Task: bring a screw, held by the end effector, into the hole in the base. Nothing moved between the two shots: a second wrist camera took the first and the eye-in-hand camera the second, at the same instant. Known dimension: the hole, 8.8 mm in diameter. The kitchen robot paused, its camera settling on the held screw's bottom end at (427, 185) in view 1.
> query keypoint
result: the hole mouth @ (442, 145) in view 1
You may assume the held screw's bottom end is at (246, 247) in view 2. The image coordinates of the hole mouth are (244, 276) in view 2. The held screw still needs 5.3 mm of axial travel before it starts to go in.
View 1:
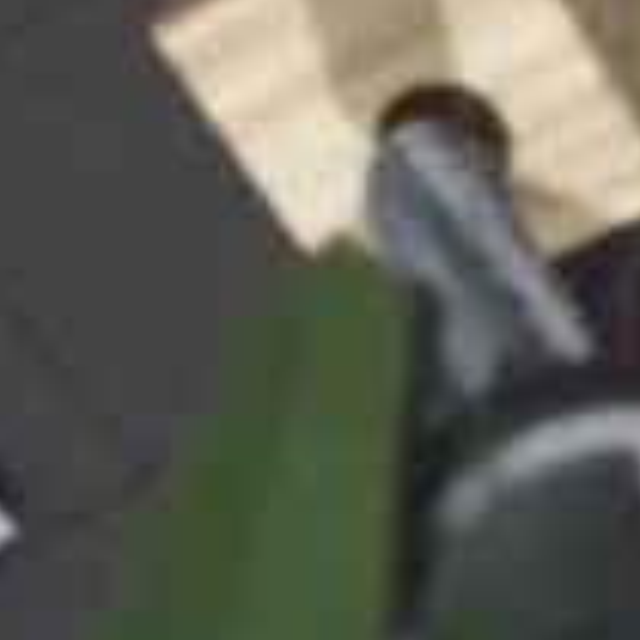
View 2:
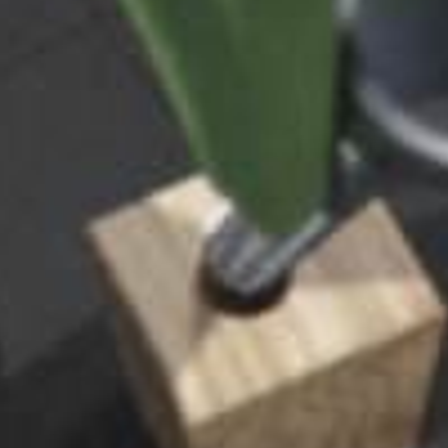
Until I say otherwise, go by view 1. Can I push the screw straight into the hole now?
No. Swing the screw's rear end 10 degrees left and 18 degrees away from the camera, pivoting on its tip. Then push it straight in.
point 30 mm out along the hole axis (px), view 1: (370, 446)
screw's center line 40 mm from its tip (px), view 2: (385, 114)
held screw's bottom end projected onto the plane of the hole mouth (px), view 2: (247, 274)
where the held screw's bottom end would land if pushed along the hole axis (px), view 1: (438, 141)
